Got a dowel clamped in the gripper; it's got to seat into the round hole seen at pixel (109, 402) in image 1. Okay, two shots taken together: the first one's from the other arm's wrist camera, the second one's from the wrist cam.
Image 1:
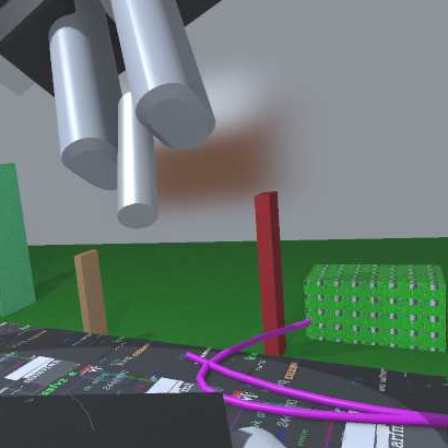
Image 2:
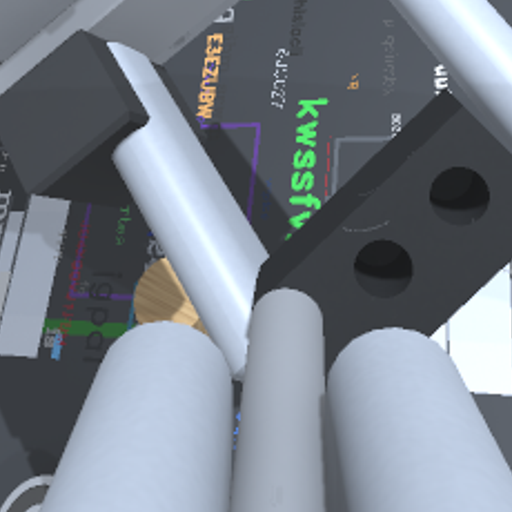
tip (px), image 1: (137, 216)
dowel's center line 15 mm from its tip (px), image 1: (136, 154)
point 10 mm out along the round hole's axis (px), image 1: (105, 342)
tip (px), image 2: (286, 322)
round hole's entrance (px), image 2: (383, 268)
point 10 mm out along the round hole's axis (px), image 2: (390, 298)
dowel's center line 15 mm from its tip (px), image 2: (282, 423)
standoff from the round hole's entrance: 29 mm
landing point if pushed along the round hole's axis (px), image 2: (292, 232)
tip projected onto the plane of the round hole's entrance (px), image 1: (156, 388)

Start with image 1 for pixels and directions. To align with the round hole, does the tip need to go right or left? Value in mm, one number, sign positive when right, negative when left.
-7

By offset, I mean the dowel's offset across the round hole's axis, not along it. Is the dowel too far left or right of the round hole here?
right

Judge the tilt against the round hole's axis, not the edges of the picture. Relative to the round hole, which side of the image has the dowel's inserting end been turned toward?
Left

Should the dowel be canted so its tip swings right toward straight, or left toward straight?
Right

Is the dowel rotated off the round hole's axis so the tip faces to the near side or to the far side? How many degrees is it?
7 degrees to the near side

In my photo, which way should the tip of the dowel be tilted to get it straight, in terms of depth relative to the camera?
Away from the camera

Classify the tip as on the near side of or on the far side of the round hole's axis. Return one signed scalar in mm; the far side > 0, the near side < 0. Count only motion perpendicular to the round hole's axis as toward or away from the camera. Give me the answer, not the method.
-10

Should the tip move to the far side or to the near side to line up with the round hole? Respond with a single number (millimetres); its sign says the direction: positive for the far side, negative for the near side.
+10
